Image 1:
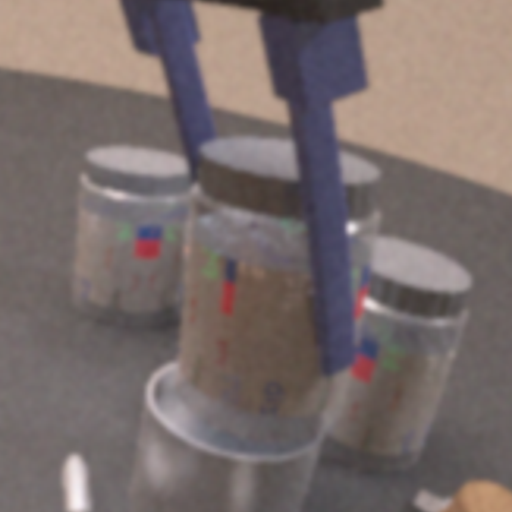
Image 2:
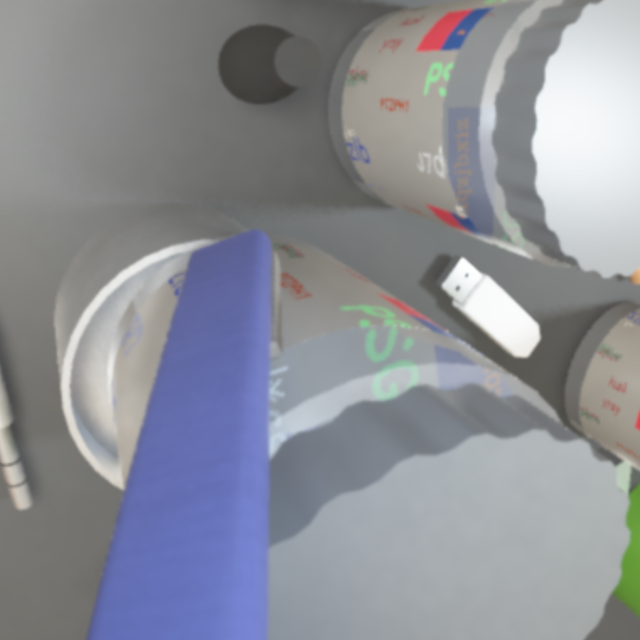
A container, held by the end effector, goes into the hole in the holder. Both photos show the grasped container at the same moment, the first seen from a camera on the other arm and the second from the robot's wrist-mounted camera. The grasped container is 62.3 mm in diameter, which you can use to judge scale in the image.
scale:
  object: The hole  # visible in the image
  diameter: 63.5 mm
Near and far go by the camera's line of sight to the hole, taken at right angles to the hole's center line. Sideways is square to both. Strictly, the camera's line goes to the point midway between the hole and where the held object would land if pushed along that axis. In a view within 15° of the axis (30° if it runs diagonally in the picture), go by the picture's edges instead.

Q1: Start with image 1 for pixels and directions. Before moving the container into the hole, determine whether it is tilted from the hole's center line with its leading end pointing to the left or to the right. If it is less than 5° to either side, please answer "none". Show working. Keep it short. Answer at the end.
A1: Leading end at [258, 396]
50 mm back along its center line: [278, 266]
If it were straight, that would be at [286, 267]
The difference has a component of 8.1 px to the left
At about 2.94 px/mm, that's 8.1 / 2.94 = 2.8 mm
Its rear end leans asin(2.8 / 50) = 3° that way, so its leading end points to the right
So: none
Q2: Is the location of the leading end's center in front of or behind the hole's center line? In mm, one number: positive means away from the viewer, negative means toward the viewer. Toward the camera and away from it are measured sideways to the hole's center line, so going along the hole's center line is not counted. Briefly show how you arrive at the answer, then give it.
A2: Image 1: leading end at [258, 396], hole at [237, 404]
Image 2: leading end at [247, 367], hole at [210, 384]
Let g be the gap along the axis, d the offset away from image 1's camera, and s the offset to the right in image 1
s ≈ 6.8 mm
In image 1 it looks 4.4 mm out along the axis: 0.87 g + 0.5 d - 0.01 s = 4.4
In image 2 it looks 1.0 mm out along the axis: 0.49 g - 0.65 d + 0.58 s = 1.0
Solving: g = 1.8 mm, d = 5.9 mm
So: 5.9
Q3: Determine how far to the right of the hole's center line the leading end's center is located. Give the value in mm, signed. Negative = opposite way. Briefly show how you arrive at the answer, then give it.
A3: Leading end at [258, 396], hole at [237, 404]
Gap along the axis ≈ 1.7 mm
Pushed straight in, it lands at [257, 400]
Its miss has a component of 18.4 px to the right
Scale that way ≈ 2.71 px/mm
Offset = 18.4 / 2.71 = 6.8 mm
So: 6.8
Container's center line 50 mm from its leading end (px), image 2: [326, 488]
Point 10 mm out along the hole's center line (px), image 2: [222, 404]
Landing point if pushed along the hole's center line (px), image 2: [244, 364]
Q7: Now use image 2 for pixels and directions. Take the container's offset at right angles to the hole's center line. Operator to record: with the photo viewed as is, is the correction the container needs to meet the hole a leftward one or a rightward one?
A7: Leftward
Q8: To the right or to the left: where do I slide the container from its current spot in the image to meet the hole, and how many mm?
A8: To the left, 8.1 mm
